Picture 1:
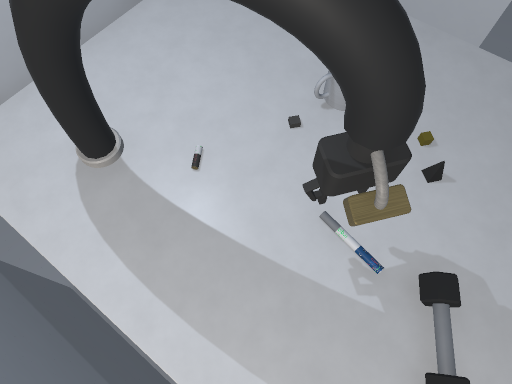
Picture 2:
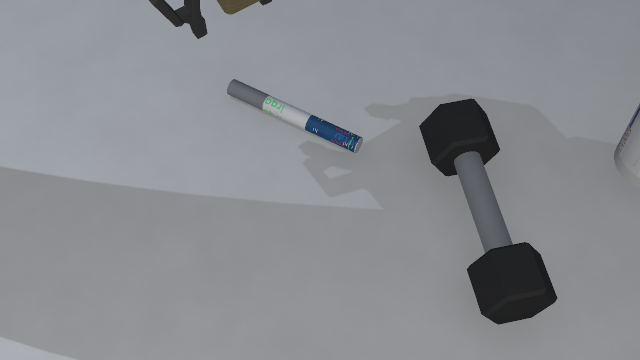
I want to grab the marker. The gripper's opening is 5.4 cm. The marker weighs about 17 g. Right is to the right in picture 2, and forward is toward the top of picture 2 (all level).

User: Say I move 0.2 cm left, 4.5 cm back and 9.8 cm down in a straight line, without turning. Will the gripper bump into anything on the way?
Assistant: No.
